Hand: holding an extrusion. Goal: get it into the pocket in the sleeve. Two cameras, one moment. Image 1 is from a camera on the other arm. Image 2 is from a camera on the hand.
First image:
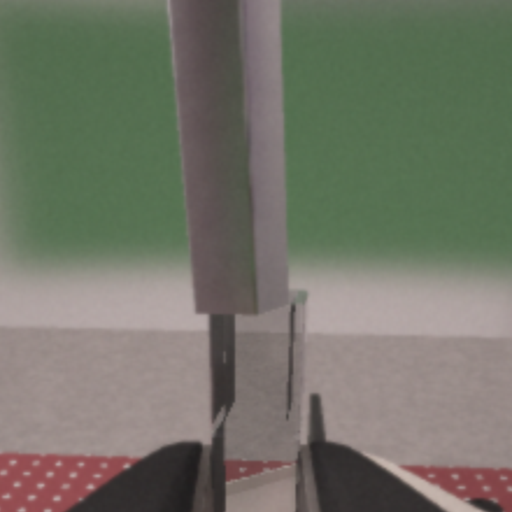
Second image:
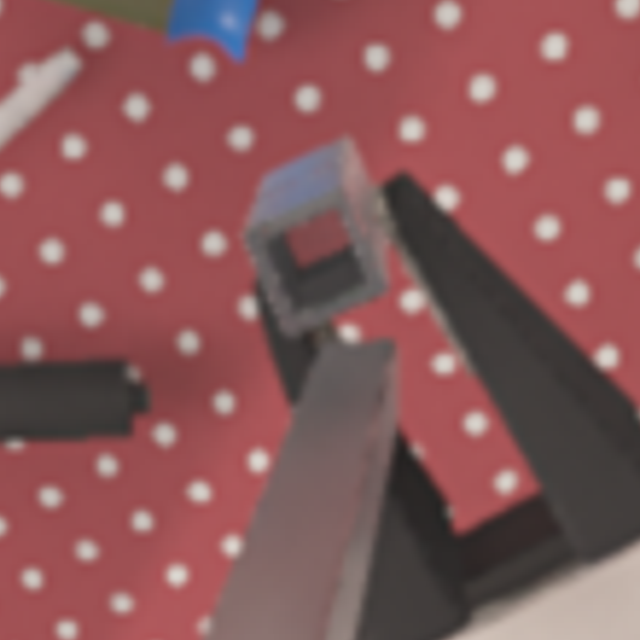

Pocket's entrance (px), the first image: (261, 295)
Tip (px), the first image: (242, 308)
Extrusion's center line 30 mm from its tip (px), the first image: (227, 51)
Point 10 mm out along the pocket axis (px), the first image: (262, 228)
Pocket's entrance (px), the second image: (316, 263)
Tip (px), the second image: (360, 377)
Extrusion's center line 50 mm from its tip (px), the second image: (321, 510)
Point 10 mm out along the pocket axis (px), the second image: (313, 281)
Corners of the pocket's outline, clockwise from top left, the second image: (262, 242), (337, 207), (369, 284), (295, 317)
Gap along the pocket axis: 0.6 mm
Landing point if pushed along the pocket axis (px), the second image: (360, 376)
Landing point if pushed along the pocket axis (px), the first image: (242, 313)
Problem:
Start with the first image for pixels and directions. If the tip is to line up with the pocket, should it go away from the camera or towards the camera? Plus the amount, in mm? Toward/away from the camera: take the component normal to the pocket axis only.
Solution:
Away, 15.6 mm
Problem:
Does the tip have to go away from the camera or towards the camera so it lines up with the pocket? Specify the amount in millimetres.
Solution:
Away, 15.6 mm
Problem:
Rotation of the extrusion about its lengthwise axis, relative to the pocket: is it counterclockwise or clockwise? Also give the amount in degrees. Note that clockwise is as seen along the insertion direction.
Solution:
Clockwise, 20 degrees
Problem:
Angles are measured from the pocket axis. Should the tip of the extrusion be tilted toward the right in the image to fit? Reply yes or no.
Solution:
no
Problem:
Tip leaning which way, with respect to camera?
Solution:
Toward the camera.
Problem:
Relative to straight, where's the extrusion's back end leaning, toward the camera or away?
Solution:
It's leaning away from the camera.
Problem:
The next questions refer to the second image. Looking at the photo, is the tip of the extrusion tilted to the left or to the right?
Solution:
To the right.
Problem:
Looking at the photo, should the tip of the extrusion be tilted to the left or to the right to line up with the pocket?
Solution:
To the left.
